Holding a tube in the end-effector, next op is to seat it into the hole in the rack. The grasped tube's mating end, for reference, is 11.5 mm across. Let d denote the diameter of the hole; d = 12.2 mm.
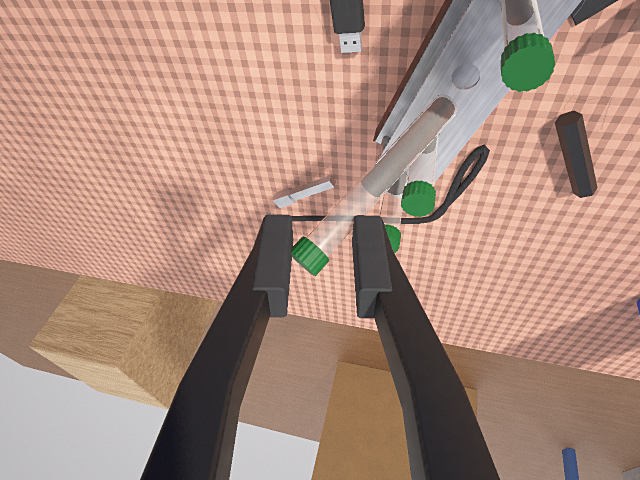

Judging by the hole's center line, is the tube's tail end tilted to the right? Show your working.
Leading end at (447, 104)
50 mm back along its center line: (372, 186)
If it were straight, that would be at (440, 183)
The difference has a component of 70.7 px to the left
At about 2.66 px/mm, that's 70.7 / 2.66 = 26.6 mm
Its tail end leans asin(26.6 / 50) = 32° that way, so its leading end points to the right
So: No

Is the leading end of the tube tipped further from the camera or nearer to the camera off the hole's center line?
Nearer

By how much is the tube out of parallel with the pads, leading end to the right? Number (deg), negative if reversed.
41

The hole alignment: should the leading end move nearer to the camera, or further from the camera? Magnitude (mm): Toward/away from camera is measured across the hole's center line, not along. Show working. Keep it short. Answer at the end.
Leading end at (447, 104), hole at (465, 77)
Gap along the axis ≈ 16.4 mm
Pushed straight in, it lands at (448, 84)
Its miss has a component of 6.1 px further from the camera
Scale that way ≈ 2.09 px/mm
Offset = 6.1 / 2.09 = 2.9 mm
So: Nearer, 2.9 mm
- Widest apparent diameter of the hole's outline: 30 px
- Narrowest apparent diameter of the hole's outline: 25 px
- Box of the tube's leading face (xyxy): [437, 94, 457, 113]
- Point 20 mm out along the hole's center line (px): (464, 102)
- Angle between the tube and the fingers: 51°
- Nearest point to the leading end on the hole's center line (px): (464, 97)
